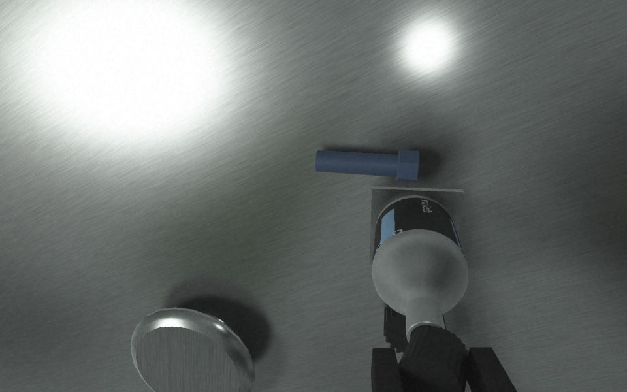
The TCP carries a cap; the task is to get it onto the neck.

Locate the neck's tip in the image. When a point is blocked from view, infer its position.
(426, 337)

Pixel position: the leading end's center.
(437, 354)

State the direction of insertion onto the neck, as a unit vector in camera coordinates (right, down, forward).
[0.18, -0.36, 0.91]

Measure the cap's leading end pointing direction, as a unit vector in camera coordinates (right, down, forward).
[0.45, -0.16, 0.88]

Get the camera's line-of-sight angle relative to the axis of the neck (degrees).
41 degrees

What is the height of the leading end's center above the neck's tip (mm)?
12 mm

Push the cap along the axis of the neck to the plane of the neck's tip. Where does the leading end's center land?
(434, 330)

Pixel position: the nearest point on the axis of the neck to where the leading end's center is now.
(429, 361)

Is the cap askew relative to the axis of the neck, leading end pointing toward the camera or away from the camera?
Away

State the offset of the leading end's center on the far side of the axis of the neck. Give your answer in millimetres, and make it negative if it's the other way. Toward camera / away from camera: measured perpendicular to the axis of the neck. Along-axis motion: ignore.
-3

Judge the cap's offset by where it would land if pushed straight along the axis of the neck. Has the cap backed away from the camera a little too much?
No

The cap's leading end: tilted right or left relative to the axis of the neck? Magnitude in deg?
Right, 14 degrees

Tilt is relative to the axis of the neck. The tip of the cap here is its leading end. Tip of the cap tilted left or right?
Right

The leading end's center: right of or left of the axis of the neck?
Right

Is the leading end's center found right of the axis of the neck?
Yes

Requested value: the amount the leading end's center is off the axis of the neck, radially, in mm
5 mm
